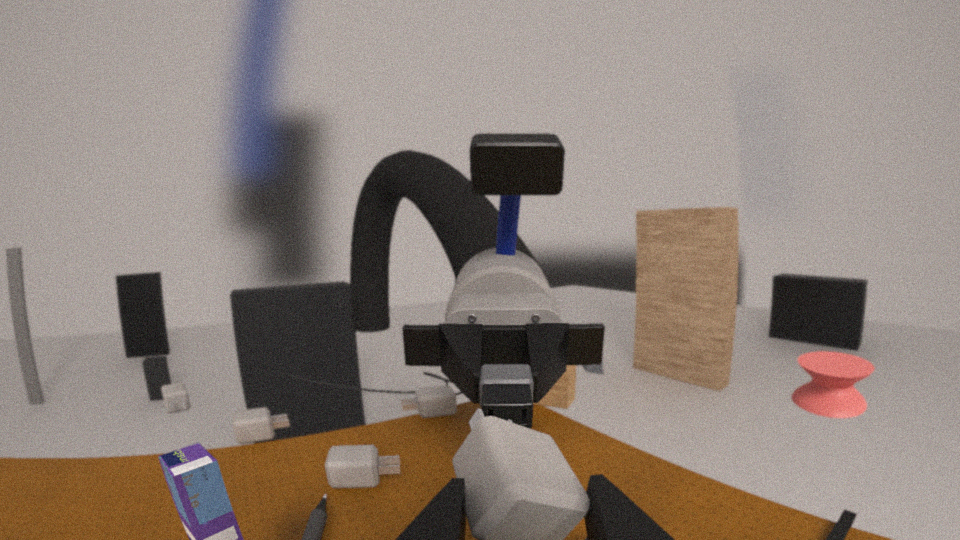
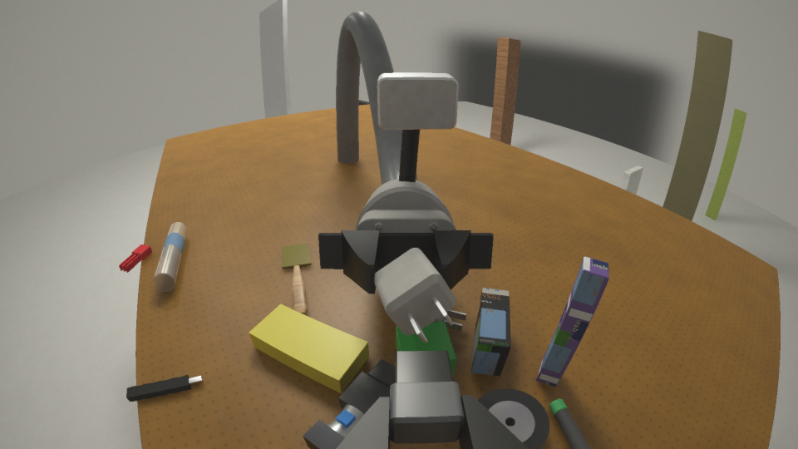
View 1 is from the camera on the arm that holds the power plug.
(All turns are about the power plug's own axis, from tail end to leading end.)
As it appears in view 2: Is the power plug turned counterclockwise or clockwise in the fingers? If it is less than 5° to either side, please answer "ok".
counterclockwise
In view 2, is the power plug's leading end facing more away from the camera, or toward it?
toward
